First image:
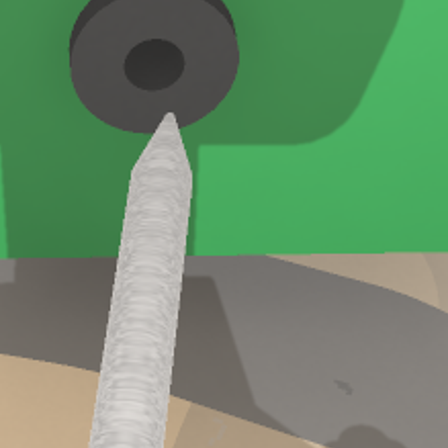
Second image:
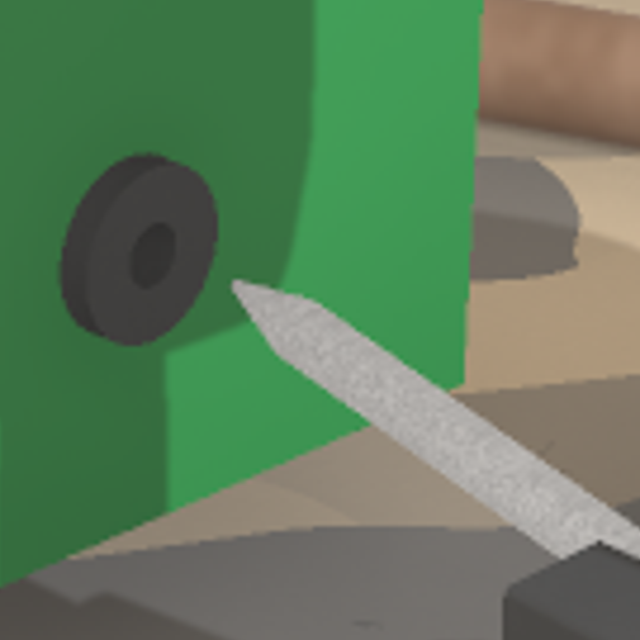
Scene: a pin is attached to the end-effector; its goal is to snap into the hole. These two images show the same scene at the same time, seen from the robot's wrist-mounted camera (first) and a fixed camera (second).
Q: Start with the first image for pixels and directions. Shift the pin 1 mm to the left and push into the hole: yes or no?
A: No. Tilt the pin's rear end 10° to the right and 5° toward the viewer, pivoting on its tip. Then make that move, and slide it straight in.
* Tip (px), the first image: (170, 116)
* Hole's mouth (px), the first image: (154, 65)
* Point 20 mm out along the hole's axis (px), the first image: (174, 225)
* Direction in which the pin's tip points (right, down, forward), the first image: [0.16, -0.77, 0.61]
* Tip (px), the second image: (234, 283)
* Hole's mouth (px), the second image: (153, 255)
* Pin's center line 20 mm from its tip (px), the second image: (422, 418)
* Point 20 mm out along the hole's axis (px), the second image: (370, 347)
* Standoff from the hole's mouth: 7 mm
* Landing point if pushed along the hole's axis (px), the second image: (159, 252)
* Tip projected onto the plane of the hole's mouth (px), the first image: (163, 65)
